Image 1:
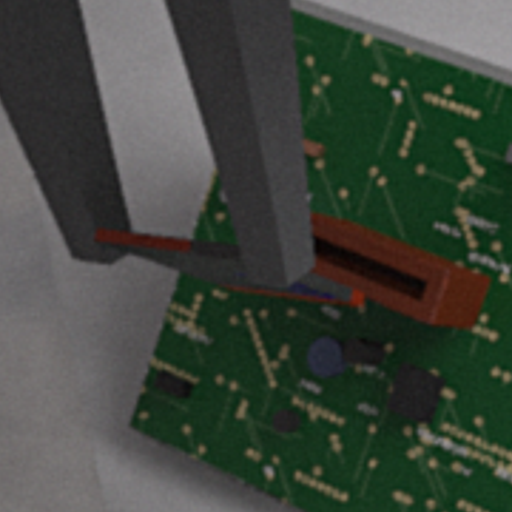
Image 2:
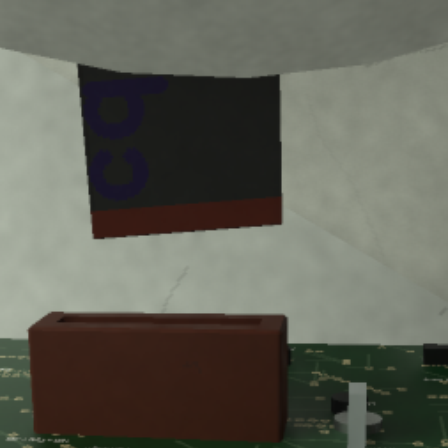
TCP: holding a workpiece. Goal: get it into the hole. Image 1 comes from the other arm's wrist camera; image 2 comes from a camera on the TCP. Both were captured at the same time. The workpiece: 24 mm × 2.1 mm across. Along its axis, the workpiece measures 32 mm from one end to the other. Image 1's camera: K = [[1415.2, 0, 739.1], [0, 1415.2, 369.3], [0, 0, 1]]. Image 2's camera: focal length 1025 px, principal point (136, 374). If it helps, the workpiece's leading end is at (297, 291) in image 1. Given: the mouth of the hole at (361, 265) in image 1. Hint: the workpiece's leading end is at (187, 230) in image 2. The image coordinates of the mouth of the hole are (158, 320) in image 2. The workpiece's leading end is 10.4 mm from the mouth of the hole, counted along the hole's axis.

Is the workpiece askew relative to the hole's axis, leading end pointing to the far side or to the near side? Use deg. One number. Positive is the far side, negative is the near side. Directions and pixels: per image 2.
8
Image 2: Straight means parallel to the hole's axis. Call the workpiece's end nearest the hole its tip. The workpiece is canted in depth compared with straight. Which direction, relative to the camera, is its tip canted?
Away from the camera
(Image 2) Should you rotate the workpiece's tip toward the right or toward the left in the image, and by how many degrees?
Toward the left, 2°
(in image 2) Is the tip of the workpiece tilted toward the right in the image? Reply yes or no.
yes
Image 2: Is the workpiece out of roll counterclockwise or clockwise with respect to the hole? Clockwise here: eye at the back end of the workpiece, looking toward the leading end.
counterclockwise
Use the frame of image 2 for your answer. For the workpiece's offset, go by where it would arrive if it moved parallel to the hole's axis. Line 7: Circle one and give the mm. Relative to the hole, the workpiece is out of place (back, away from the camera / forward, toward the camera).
Back, away from the camera, 6 mm
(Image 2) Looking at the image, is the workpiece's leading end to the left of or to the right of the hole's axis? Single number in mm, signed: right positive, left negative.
4
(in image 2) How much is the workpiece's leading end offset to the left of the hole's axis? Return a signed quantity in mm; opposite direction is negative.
-4
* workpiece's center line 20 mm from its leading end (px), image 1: (220, 263)
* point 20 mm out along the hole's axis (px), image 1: (286, 252)
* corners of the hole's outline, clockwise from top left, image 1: (303, 230), (428, 281), (421, 302), (296, 250)
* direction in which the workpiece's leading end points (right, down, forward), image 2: [0.07, 0.92, 0.39]
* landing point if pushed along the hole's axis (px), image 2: (188, 310)
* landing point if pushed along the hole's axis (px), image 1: (335, 296)
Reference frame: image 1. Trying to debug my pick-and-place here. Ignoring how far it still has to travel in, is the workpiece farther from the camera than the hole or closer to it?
Farther
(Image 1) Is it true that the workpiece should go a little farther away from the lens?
No
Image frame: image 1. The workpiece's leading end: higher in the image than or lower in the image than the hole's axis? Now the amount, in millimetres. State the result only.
lower, 6 mm
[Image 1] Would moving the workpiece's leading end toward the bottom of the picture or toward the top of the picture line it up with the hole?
up
